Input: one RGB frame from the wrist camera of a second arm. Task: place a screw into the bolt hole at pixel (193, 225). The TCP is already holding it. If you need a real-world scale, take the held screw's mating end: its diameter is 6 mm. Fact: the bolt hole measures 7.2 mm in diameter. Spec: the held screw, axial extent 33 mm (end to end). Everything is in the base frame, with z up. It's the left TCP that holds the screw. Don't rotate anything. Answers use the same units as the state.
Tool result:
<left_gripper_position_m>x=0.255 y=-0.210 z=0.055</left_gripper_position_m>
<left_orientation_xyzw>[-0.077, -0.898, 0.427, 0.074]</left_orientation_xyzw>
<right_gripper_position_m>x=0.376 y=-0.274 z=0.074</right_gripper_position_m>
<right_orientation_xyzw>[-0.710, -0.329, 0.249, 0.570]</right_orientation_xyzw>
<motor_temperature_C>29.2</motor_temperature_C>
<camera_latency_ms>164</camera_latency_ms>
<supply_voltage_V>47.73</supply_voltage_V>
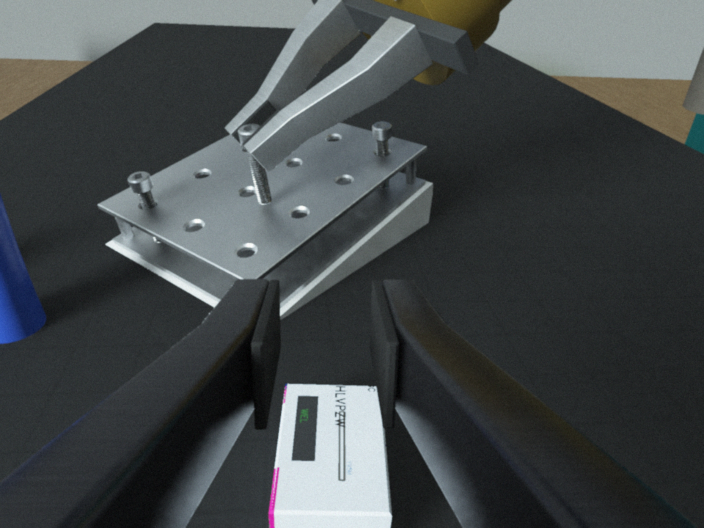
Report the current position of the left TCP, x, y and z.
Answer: x=0.255 y=-0.210 z=0.055
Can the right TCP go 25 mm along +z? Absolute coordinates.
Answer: x=0.376 y=-0.274 z=0.099
